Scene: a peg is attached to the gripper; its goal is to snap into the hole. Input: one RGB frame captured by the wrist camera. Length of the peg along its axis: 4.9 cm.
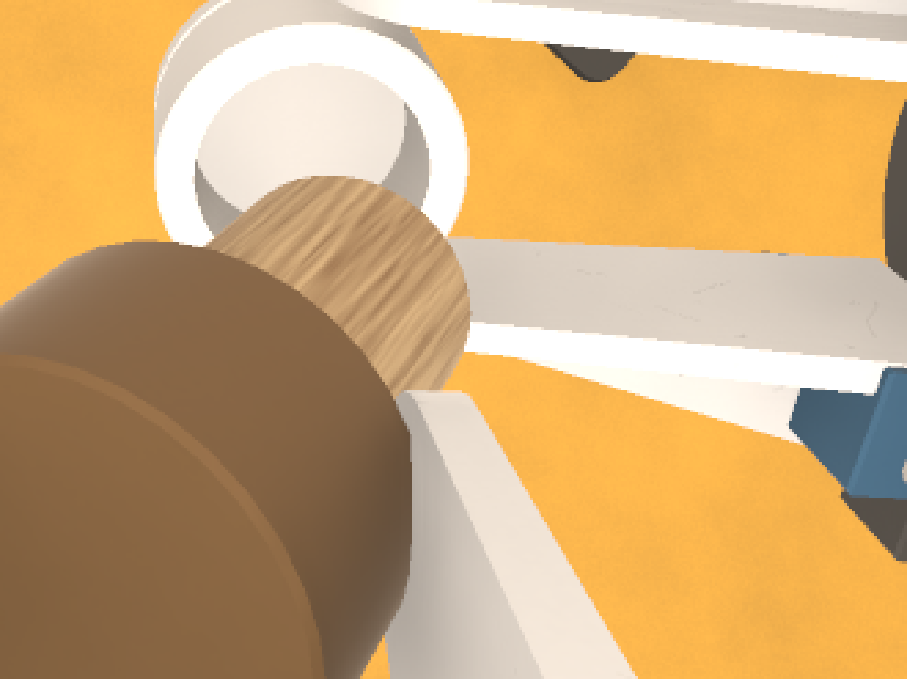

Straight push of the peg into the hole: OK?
No. Tilt the peg's tail end 25.8 degrees right and 10.0 degrees away from the camera, pivoting on its leading end. Then push it straight in.
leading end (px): (343, 296)
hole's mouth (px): (311, 176)
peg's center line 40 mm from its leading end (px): (129, 533)
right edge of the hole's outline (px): (426, 143)
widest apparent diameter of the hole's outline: 237 px
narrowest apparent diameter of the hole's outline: 215 px
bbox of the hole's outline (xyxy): [194, 63, 429, 281]
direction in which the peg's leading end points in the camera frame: [0.46, -0.32, 0.83]
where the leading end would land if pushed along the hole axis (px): (309, 174)
